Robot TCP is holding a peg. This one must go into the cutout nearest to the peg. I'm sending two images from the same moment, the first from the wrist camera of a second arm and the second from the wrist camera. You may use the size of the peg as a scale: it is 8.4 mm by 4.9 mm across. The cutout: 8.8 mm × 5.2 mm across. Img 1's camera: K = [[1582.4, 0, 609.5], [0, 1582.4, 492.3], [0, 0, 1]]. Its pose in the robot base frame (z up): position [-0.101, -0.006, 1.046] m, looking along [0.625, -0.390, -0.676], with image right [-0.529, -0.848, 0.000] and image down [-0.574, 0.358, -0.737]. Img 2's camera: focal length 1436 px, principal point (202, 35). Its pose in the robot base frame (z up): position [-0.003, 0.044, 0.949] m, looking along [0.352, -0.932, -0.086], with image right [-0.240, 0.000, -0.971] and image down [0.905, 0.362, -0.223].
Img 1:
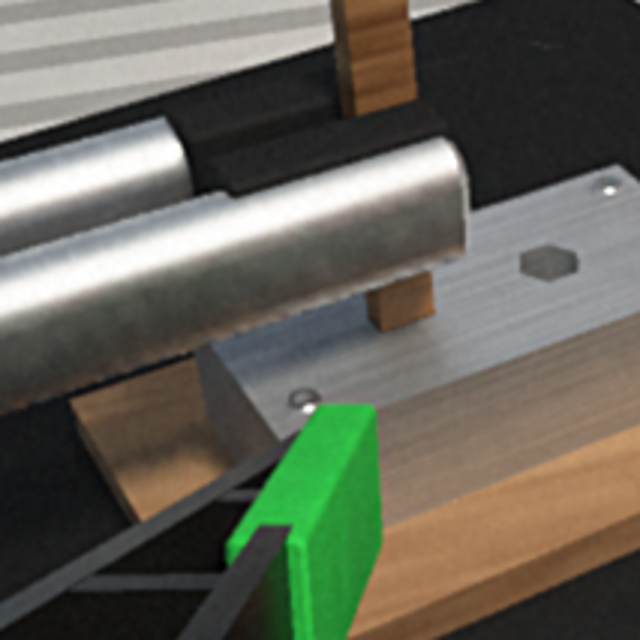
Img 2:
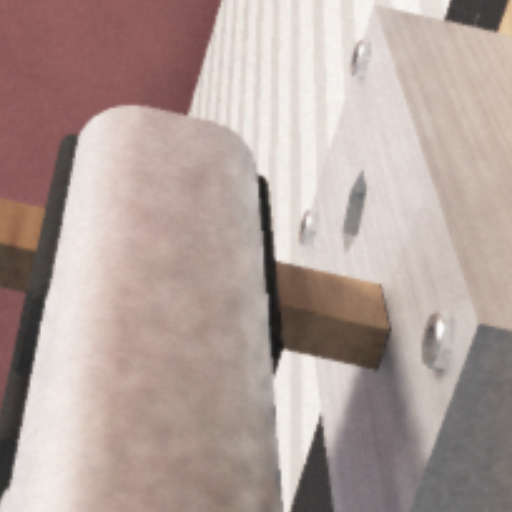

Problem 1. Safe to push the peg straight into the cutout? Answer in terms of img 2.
Yes. It's lined up and straight, so guide it straight in.
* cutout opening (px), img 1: (401, 314)
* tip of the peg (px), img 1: (401, 314)
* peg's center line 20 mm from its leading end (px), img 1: (388, 191)
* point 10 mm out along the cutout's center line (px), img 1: (394, 255)
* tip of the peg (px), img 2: (377, 326)
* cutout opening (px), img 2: (378, 327)
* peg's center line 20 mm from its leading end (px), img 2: (179, 281)
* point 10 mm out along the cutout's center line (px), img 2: (280, 306)
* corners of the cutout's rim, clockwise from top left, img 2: (380, 282), (391, 330), (376, 375), (366, 325)
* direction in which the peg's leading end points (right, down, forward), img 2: [0.97, 0.23, 0.09]
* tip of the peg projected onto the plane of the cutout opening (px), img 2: (378, 326)
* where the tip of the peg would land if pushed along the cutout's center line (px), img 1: (401, 315)
